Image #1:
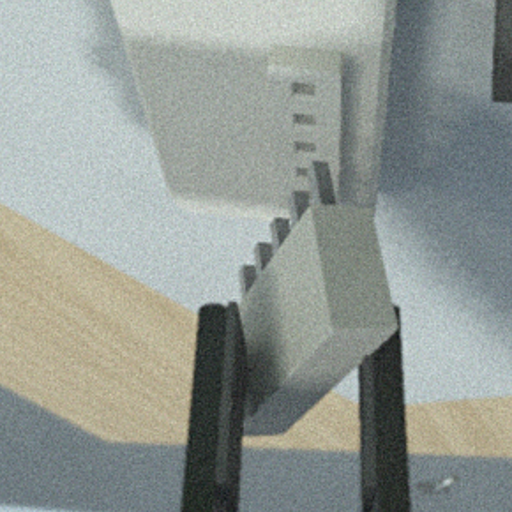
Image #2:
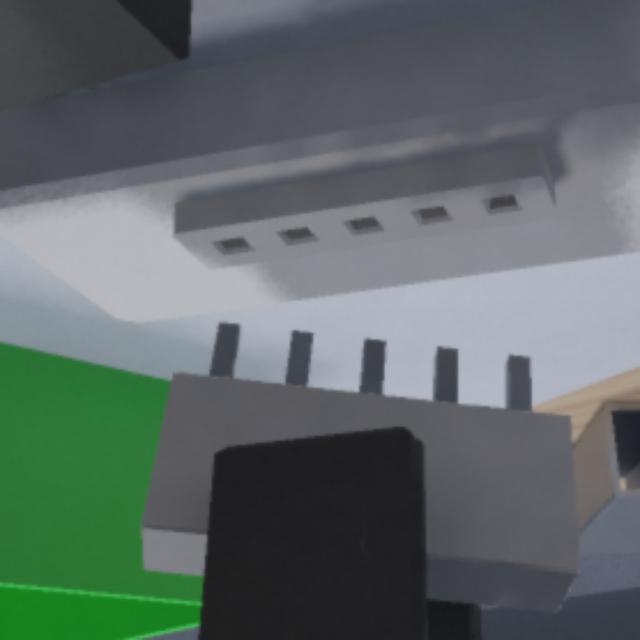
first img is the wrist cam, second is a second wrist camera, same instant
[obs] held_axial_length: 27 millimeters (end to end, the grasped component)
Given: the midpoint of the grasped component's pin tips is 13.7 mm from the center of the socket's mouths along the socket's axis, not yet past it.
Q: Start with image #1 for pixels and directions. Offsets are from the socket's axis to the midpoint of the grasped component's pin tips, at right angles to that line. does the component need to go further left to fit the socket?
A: no
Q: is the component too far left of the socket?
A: yes
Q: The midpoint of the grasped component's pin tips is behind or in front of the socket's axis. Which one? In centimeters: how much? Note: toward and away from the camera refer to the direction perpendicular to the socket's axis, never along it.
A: behind, 0.04 cm
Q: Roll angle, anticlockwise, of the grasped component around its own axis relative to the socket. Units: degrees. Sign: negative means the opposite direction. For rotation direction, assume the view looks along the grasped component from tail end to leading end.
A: -23
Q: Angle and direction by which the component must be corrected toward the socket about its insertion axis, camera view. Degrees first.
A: 23° counterclockwise
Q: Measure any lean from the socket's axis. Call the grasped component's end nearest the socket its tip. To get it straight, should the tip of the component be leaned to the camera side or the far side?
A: Lean it 2° to the camera side.
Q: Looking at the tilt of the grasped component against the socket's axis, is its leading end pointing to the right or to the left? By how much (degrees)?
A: left, 17 degrees
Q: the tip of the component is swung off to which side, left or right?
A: left
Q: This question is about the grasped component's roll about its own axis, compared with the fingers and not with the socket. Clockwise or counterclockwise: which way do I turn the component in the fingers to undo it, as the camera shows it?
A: counterclockwise
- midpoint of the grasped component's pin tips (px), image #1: [279, 221]
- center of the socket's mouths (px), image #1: [306, 149]
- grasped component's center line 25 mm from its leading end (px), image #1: [303, 379]
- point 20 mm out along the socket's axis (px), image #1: [286, 259]
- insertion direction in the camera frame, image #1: [0.13, -0.81, 0.58]
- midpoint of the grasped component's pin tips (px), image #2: [374, 345]
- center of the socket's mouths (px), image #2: [364, 226]
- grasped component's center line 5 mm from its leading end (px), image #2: [371, 383]
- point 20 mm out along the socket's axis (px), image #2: [369, 395]
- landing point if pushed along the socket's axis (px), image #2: [371, 233]
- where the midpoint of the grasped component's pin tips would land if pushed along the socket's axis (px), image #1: [292, 148]
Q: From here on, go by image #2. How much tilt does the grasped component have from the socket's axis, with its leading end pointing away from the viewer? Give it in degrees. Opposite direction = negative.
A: 16
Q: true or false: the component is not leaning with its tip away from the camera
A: false
